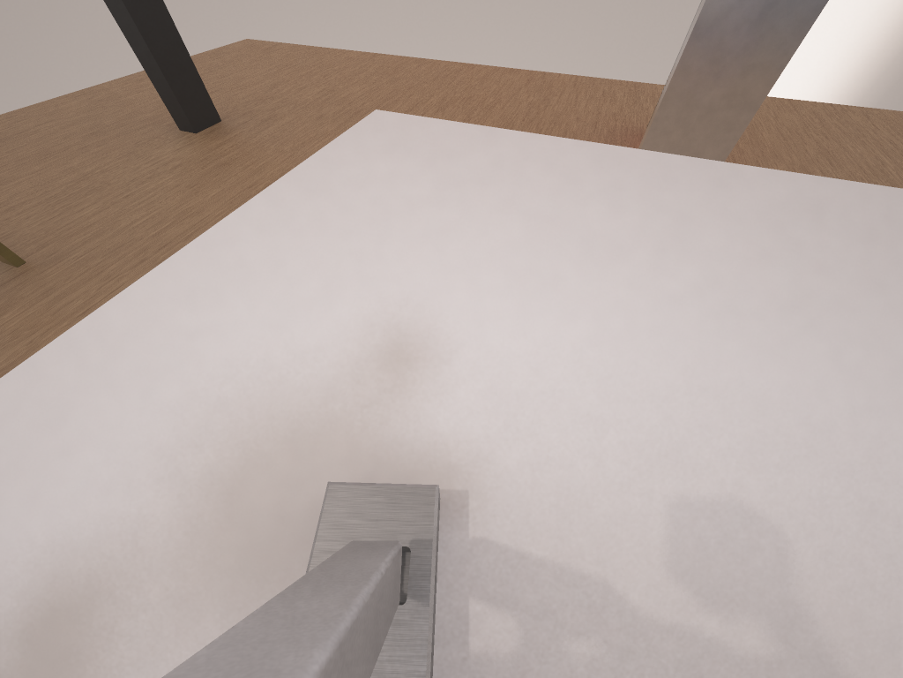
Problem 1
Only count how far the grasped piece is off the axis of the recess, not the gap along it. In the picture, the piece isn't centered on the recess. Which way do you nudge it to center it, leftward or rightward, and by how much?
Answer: Leftward, 1 mm

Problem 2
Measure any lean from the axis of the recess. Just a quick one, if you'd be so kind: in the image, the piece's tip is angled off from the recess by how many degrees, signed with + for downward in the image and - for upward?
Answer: -16°

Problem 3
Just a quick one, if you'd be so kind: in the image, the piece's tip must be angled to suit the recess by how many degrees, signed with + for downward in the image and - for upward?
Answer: +16°

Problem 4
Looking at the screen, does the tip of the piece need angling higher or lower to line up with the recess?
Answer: Lower
